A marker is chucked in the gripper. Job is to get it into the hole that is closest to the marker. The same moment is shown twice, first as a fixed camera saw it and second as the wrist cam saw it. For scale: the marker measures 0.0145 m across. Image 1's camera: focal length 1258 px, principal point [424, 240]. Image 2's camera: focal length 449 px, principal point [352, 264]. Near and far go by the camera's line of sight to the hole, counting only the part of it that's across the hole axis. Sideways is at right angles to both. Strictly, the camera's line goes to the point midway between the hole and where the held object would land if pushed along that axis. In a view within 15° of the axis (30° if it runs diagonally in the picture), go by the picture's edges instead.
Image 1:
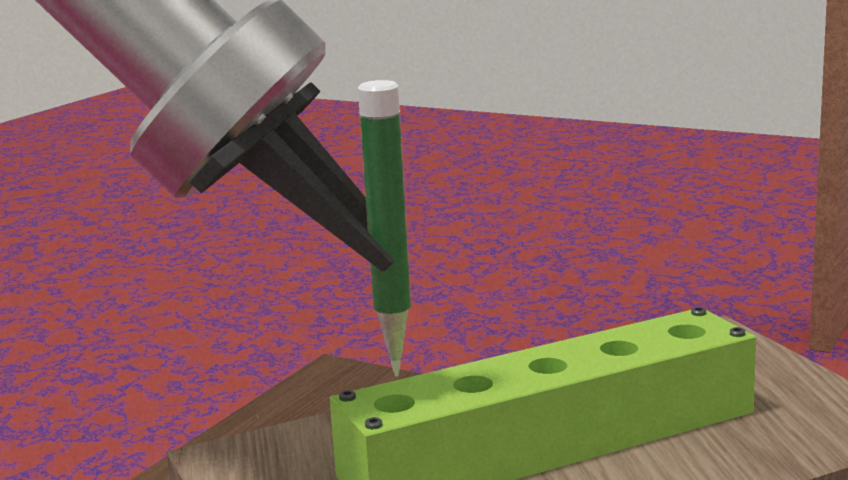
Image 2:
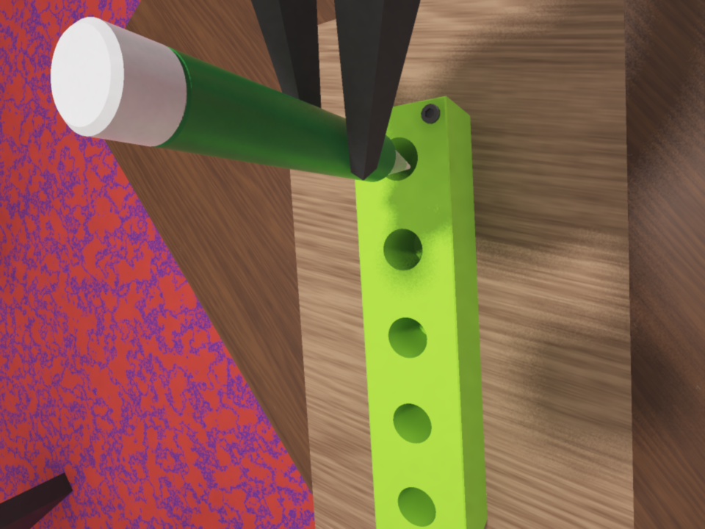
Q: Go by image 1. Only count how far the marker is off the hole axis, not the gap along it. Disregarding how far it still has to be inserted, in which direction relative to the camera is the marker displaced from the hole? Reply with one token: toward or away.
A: away

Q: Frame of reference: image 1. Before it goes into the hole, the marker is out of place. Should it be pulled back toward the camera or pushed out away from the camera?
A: Pulled back

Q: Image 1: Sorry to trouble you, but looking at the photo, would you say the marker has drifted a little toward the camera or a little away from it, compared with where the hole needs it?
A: away

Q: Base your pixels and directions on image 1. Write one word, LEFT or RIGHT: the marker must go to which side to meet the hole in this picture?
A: LEFT

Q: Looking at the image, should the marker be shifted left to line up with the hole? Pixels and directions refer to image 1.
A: Yes
